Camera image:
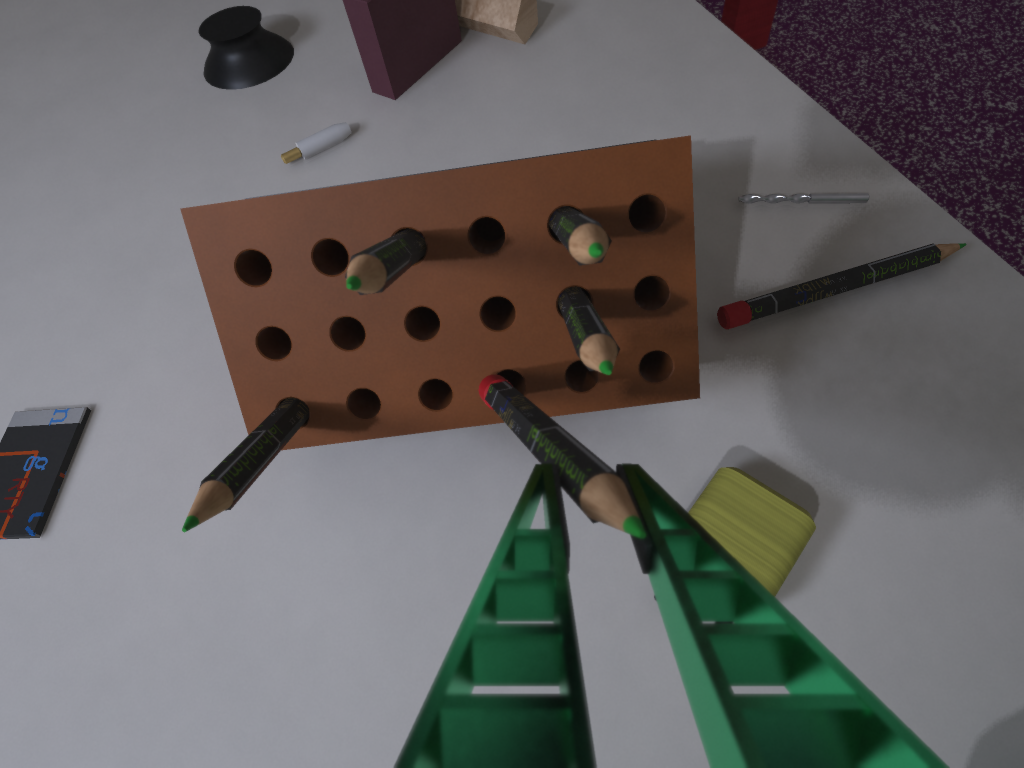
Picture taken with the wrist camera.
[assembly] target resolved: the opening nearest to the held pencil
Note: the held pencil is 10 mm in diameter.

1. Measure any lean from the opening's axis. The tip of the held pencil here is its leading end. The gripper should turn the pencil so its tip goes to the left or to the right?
So the tip goes to the right.
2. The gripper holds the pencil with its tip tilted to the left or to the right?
The tip is tilted to the left.
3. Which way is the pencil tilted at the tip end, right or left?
Left
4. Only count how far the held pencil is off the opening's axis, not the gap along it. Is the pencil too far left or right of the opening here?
left
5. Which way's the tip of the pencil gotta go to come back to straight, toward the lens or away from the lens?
Toward
